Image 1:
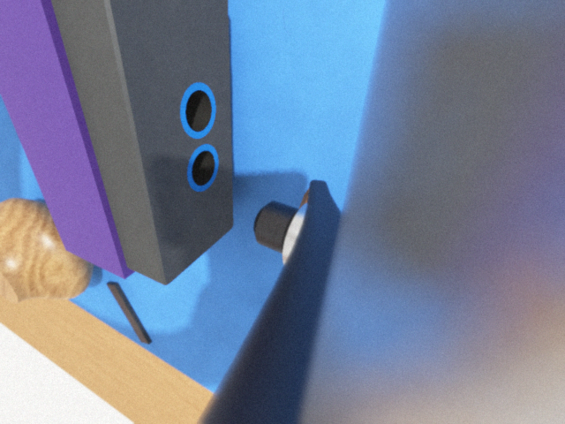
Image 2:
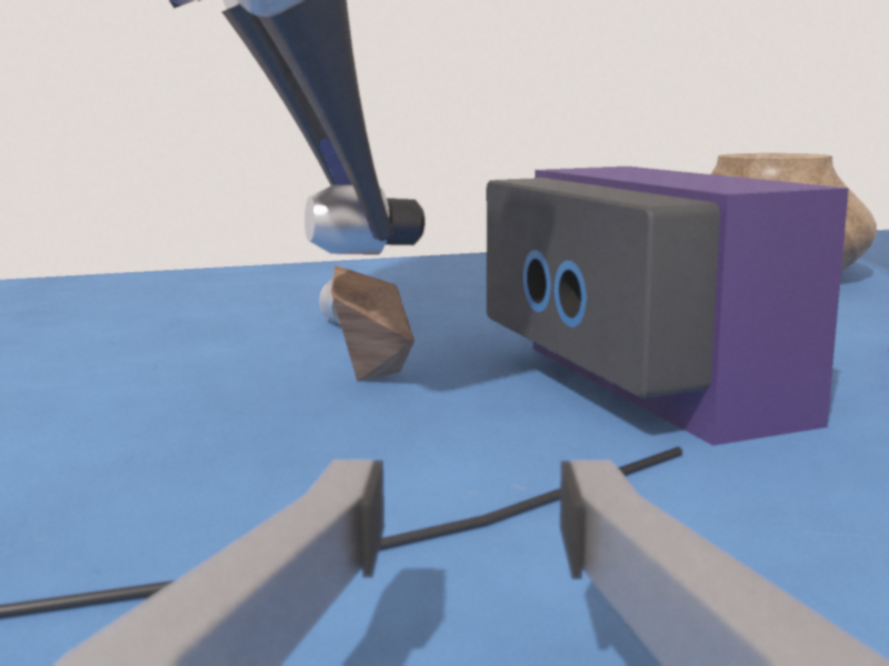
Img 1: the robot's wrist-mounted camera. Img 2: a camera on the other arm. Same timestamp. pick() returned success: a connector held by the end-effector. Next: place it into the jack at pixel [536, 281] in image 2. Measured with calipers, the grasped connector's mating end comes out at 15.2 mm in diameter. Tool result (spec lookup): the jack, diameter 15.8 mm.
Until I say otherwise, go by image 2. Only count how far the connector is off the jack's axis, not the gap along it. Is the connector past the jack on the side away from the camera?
No
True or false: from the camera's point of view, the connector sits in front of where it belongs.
True
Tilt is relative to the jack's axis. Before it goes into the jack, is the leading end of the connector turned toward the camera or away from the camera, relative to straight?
away
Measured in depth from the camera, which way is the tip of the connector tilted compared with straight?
Away from the camera
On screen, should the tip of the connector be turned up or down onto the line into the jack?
up
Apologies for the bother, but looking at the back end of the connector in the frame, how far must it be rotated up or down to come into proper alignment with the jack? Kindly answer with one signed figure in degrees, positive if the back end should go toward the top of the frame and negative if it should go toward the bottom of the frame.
-5°
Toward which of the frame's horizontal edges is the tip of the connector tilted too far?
Toward the bottom edge
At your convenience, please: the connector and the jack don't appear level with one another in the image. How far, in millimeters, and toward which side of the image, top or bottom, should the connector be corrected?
Toward the bottom, 22 mm
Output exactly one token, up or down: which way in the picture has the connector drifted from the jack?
up
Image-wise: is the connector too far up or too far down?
Too far up
